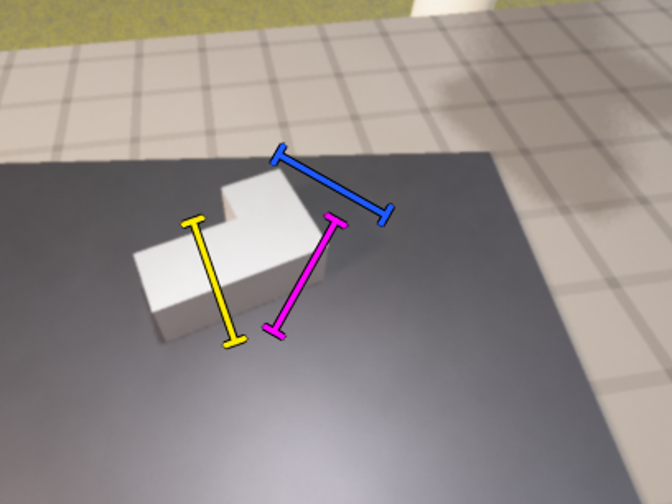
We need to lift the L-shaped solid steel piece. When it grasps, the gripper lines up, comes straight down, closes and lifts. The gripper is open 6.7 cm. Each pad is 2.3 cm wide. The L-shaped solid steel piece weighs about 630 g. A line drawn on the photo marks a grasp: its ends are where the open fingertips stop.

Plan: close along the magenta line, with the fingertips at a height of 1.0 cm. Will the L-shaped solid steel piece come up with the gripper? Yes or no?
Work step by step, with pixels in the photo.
Open fingertips: (273, 331) and (336, 220)
Way in: clear.
The fingers overlap it by 1.8 cm from their tips.
They meet a corner or a slope.
That's too steep for friction to hold.
Answer: No
